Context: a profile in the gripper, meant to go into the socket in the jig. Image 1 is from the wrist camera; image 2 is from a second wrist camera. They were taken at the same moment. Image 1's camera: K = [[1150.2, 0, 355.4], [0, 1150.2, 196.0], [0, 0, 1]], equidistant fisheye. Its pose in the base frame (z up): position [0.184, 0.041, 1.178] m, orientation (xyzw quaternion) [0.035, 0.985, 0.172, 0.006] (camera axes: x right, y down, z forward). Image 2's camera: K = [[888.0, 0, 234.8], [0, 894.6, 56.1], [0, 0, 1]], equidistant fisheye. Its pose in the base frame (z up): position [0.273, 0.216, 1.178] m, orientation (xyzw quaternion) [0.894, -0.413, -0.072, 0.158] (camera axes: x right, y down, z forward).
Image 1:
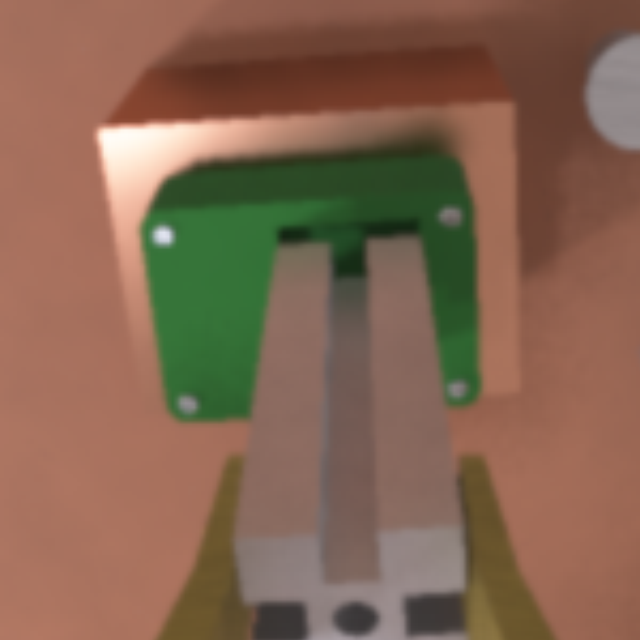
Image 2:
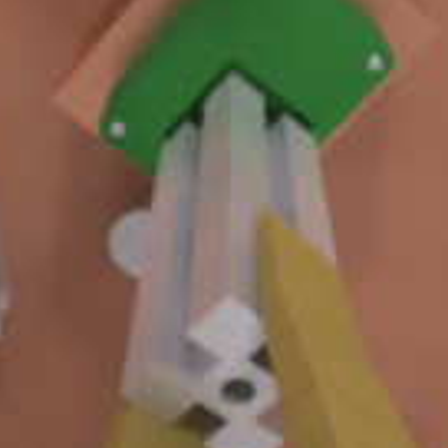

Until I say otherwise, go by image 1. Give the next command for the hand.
It's lined up and straight, so push it straight in.
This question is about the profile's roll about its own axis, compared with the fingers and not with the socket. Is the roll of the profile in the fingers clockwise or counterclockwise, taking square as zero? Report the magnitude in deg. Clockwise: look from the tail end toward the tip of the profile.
4 degrees counterclockwise
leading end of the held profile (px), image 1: x=353, y=305
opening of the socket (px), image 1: x=352, y=288
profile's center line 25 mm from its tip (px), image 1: x=353, y=360
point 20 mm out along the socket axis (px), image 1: x=352, y=329
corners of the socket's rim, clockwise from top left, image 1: x=275, y=227, x=420, y=218, x=426, y=346, x=289, y=355
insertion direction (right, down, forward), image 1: [0.00, -0.34, 0.94]
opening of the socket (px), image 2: x=238, y=130
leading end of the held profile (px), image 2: x=237, y=143
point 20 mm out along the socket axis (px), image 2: x=239, y=162
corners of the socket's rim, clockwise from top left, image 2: x=232, y=57, x=315, y=125, x=244, y=198, x=162, y=136
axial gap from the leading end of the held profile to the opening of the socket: 8.3 mm
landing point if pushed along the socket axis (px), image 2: x=237, y=130
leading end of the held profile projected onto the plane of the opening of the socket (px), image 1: x=353, y=289
